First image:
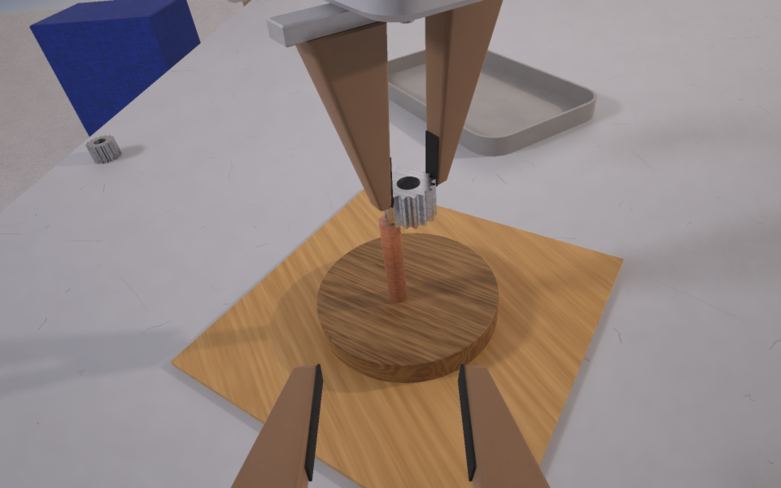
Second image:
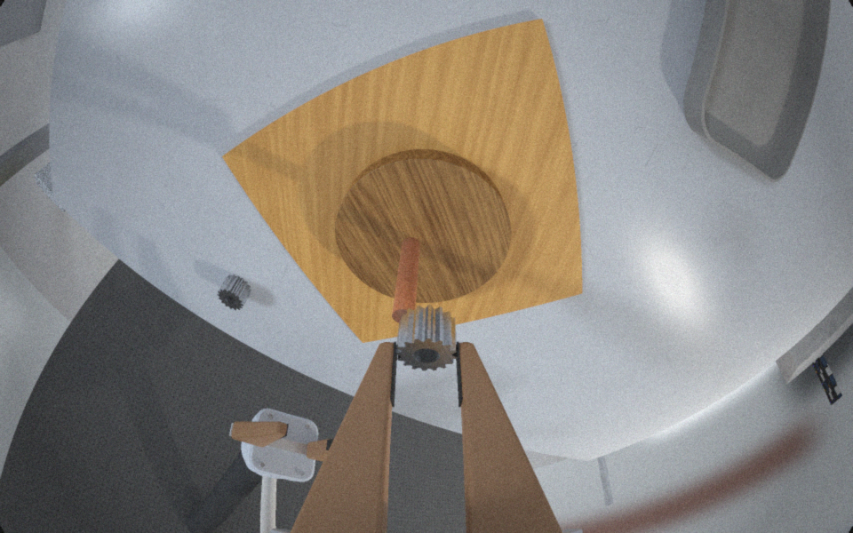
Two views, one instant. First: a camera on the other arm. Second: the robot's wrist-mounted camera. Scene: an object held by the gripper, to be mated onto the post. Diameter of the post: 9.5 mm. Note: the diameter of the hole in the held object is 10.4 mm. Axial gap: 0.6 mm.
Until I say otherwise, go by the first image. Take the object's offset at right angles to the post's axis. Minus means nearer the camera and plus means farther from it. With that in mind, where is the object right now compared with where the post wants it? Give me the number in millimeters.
+2.8 mm
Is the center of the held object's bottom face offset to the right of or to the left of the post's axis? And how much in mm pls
10.1 mm right
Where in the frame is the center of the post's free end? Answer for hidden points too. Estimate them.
[389, 220]
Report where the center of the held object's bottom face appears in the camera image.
[410, 213]
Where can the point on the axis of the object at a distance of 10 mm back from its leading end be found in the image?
[409, 194]
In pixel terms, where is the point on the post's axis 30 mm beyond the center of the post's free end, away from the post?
[382, 162]
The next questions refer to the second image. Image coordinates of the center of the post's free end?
[403, 316]
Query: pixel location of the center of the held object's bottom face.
[427, 323]
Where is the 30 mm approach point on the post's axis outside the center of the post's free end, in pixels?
[396, 381]
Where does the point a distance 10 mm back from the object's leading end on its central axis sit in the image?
[426, 342]
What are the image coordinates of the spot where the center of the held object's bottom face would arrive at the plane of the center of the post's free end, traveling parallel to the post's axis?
[427, 322]
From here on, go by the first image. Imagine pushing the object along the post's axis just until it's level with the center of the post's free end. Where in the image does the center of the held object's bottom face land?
[410, 214]
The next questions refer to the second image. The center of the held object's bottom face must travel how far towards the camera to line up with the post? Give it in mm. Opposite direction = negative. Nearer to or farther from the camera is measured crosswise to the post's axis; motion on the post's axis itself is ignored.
2.6
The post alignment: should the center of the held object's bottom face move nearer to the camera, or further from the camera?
Nearer
